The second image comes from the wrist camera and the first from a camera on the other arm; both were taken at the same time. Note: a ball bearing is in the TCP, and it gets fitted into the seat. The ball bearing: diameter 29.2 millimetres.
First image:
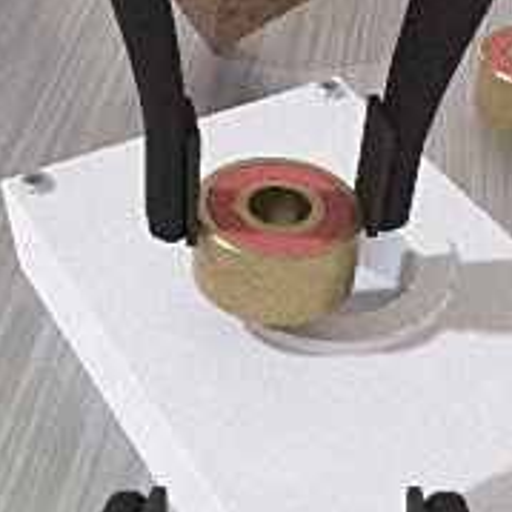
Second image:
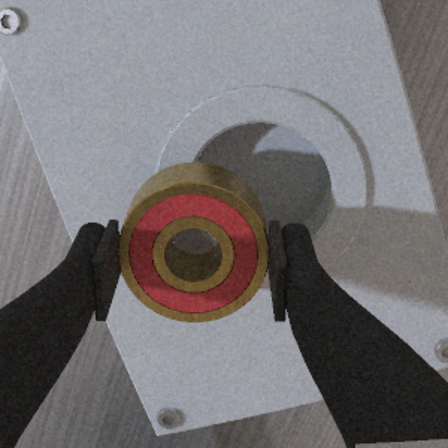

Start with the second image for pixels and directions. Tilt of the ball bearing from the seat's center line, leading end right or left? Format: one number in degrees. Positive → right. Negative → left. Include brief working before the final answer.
Leading end at [195, 229]
10 mm back along its center line: [194, 247]
If it were straight, that would be at [189, 248]
The difference has a component of 4.6 px right
At about 5.12 px/mm, that's 4.6 / 5.12 = 0.9 mm
Its tail end leans asin(0.9 / 10) = 5° that way, so its leading end points left
Answer: -5
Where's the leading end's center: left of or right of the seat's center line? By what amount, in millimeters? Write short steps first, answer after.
Leading end at [195, 229], seat at [260, 193]
Gap along the axis ≈ 5.2 mm
Pushed straight in, it lands at [198, 220]
Its miss has a component of 52.3 px left
Scale that way ≈ 4.73 px/mm
Offset = 52.3 / 4.73 = 11.1 mm
Answer: Left, 11.1 mm
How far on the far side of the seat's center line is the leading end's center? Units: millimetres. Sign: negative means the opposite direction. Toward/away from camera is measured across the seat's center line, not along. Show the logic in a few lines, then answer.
The second image: leading end at [195, 229], seat at [260, 193]
The first image: leading end at [273, 269], seat at [335, 258]
Let g be the gap along the axis, d the offset away from the second image's camera, and s the offset to the right in the second image
s ≈ -11.1 mm
In the second image it looks 9.6 mm out along the axis: 0.32 g + 0.94 d + 0.1 s = 9.6
In the first image it looks -2.4 mm out along the axis: 0.76 g - 0.65 d + 0.01 s = -2.4
Solving: g = 5.2 mm, d = 9.6 mm
Answer: +9.6
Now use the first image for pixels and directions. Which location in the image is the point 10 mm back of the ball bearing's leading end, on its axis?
[277, 224]
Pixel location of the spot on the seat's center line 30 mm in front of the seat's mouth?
[340, 121]
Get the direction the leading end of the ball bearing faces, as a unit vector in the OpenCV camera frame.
[-0.11, 0.69, 0.72]
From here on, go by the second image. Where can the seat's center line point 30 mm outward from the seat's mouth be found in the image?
[251, 248]
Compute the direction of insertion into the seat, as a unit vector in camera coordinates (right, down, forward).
[0.10, -0.28, 0.95]
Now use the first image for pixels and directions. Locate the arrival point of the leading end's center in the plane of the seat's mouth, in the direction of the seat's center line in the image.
[273, 291]
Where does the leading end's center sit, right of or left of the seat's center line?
Left
